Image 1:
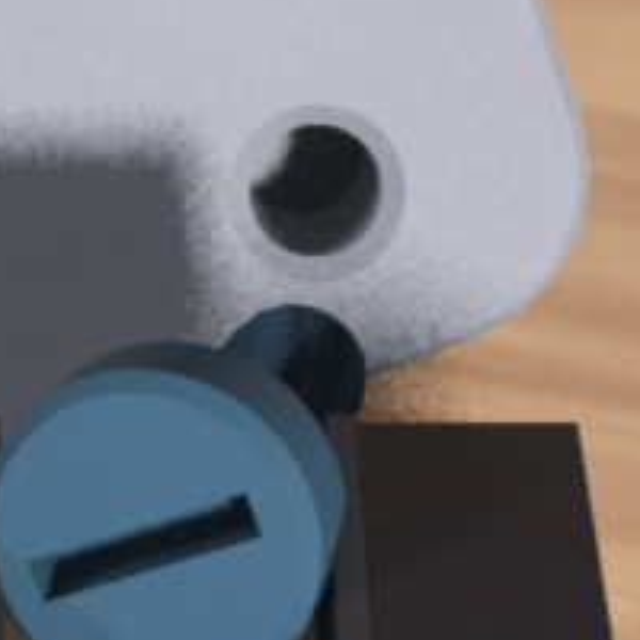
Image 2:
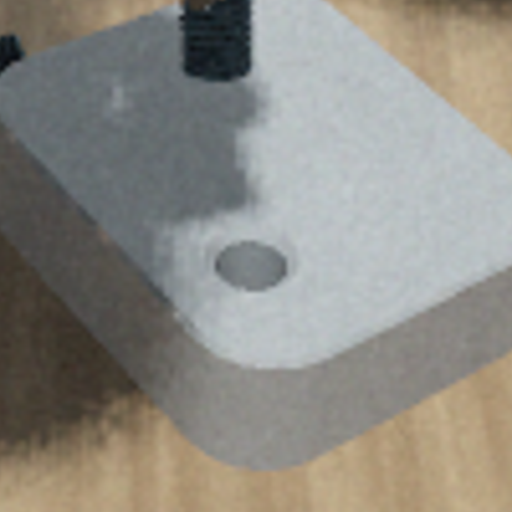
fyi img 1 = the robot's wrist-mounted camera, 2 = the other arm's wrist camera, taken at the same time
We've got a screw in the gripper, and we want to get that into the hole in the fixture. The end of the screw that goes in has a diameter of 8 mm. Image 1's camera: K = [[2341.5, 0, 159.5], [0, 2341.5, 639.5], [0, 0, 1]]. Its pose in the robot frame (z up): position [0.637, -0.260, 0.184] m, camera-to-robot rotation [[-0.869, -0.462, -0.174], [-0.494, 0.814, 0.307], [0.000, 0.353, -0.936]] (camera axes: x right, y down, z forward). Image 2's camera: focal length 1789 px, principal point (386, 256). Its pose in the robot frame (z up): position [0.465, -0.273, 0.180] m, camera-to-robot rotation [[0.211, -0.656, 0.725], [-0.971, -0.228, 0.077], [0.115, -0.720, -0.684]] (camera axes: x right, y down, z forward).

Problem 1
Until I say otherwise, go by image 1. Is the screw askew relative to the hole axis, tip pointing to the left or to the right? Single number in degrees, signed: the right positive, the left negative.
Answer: 16
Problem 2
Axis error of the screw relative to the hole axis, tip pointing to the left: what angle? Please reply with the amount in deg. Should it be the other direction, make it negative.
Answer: -16
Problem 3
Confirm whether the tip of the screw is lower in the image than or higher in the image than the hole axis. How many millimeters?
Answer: Lower, 4.9 mm
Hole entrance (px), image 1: (317, 194)
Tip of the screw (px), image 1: (297, 373)
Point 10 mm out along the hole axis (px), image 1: (327, 224)
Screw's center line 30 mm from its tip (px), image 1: (145, 545)
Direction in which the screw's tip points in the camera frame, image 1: [0.27, -0.35, 0.90]
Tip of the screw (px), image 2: (217, 68)
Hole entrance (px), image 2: (252, 257)
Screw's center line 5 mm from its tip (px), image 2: (216, 25)
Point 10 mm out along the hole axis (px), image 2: (257, 194)
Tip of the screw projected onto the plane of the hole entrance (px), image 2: (206, 247)
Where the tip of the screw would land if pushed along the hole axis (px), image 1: (275, 271)
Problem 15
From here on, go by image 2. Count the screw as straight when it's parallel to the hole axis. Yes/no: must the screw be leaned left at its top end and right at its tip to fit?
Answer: no
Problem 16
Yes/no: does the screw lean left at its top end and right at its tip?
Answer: yes
